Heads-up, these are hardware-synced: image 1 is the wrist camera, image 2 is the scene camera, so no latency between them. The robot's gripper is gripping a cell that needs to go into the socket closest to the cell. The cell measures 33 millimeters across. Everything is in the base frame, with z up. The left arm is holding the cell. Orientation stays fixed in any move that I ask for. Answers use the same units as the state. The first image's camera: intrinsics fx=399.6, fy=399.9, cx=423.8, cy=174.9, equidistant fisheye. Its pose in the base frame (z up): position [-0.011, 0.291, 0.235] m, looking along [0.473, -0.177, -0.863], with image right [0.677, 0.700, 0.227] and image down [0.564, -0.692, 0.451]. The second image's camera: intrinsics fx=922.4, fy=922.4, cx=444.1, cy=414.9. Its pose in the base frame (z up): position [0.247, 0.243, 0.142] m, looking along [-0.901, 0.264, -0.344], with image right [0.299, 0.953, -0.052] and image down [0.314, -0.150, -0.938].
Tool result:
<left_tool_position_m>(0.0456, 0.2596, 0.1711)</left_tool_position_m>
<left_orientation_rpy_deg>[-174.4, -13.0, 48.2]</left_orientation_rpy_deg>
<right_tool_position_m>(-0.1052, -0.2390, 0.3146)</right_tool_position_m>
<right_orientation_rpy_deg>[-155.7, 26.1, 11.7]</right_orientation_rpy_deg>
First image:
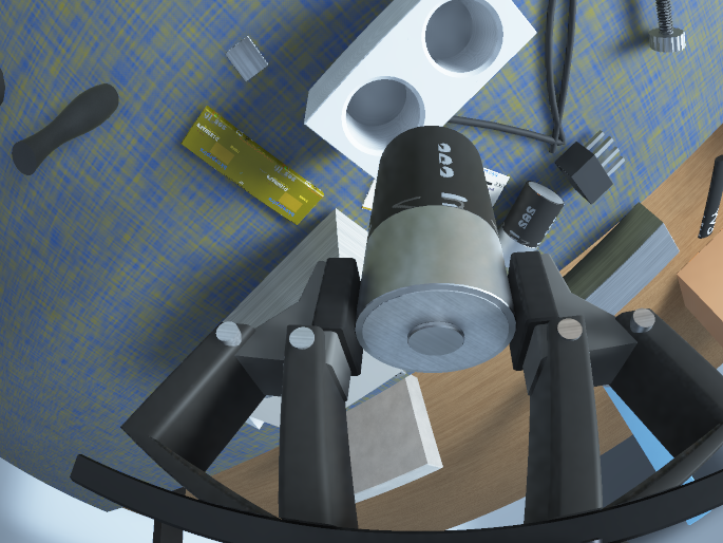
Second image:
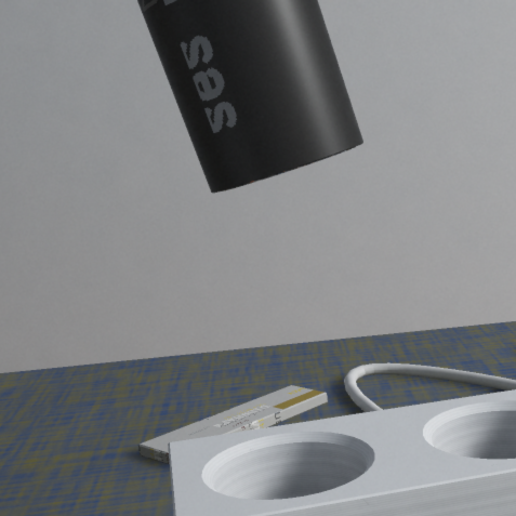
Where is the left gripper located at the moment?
(0.0456, 0.2596, 0.1711)
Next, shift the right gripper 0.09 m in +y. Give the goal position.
(-0.1052, -0.1490, 0.3146)
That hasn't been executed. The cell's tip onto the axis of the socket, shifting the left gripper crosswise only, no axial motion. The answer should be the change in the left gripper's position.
(-0.0016, -0.0068, 0.0000)
